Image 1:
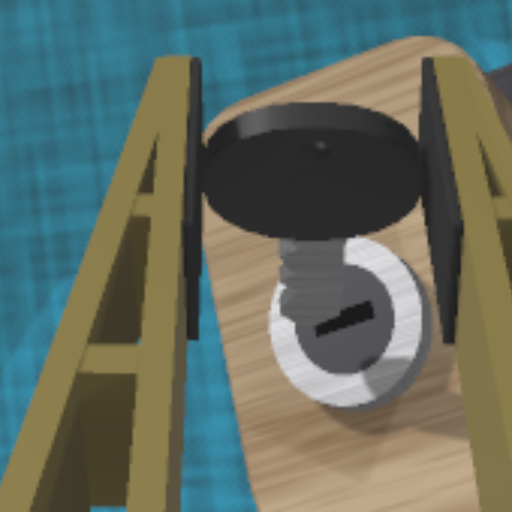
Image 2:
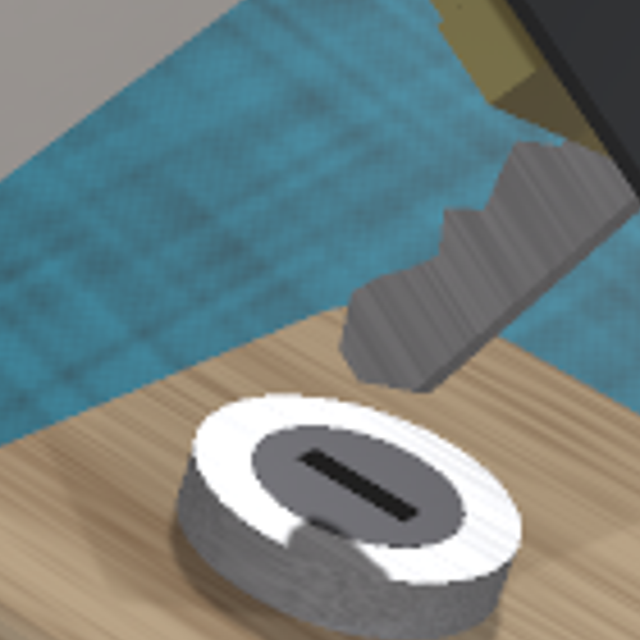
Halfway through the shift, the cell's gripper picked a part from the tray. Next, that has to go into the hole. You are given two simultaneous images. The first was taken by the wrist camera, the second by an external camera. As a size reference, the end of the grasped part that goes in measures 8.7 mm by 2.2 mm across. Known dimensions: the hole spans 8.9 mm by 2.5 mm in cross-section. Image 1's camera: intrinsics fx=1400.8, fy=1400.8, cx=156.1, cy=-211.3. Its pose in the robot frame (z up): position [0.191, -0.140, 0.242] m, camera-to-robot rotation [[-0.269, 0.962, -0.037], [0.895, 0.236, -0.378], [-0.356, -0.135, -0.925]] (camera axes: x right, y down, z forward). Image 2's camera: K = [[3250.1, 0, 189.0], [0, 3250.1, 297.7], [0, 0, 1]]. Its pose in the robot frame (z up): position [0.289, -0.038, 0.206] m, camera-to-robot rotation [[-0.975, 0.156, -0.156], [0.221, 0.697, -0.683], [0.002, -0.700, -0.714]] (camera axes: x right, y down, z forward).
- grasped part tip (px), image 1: (306, 316)
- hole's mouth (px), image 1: (343, 318)
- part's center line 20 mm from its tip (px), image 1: (309, 243)
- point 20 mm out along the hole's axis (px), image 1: (287, 286)
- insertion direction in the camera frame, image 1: [0.46, 0.48, 0.74]
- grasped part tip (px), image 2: (358, 365)
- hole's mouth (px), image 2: (358, 485)
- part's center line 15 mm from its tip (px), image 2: (517, 223)
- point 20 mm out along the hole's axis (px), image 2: (446, 220)
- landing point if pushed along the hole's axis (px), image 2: (324, 470)
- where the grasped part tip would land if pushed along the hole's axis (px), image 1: (329, 328)
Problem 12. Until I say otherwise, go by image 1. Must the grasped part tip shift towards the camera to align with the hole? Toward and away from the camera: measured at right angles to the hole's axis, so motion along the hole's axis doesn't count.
yes
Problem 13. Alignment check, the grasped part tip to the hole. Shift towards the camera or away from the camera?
towards
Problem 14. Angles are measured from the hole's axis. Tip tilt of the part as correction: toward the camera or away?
As correction, the tip should be tilted 14° toward the camera.
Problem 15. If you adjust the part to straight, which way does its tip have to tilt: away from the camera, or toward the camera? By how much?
Toward the camera, 14 degrees
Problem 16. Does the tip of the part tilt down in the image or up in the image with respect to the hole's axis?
down
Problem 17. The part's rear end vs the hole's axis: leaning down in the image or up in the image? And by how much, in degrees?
23° up
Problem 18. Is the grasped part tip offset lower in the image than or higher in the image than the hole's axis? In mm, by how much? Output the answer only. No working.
2.1 mm lower
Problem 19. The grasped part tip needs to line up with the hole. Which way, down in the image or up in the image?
up
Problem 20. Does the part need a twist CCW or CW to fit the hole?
It needs a 10° twist CCW.
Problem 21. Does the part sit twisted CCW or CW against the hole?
It sits twisted 10° CW.
